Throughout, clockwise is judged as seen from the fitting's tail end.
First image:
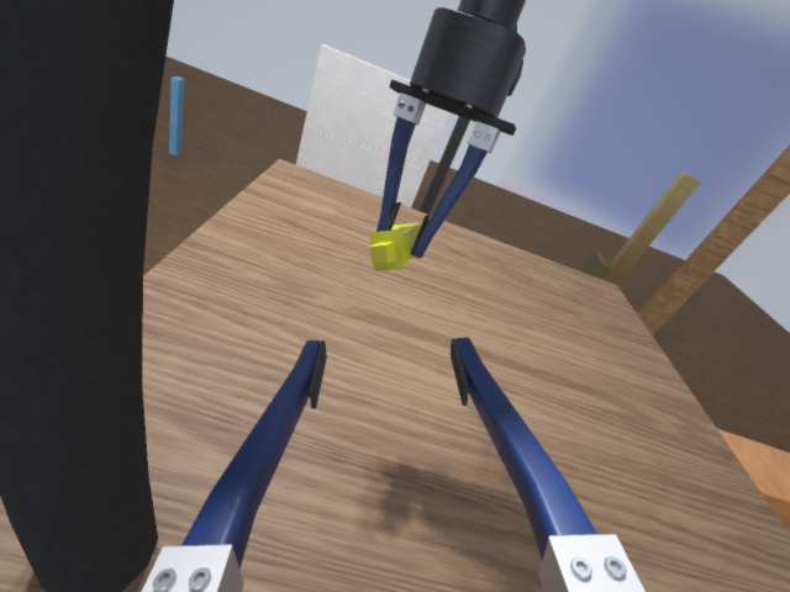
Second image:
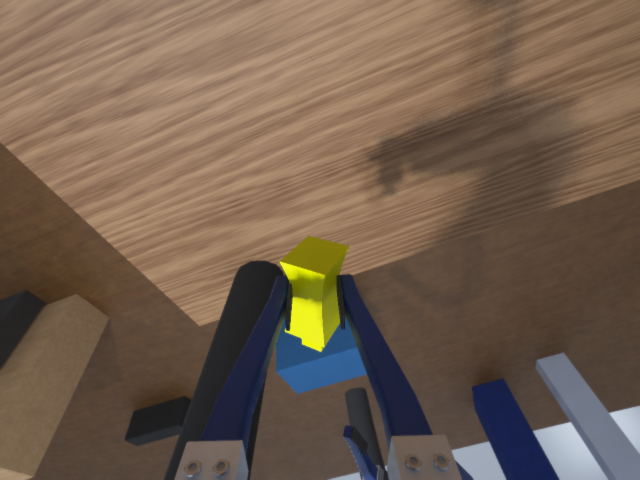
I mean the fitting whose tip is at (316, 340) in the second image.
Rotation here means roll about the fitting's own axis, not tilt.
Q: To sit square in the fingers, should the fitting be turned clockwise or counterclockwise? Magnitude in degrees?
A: Counterclockwise, 28.5 deg
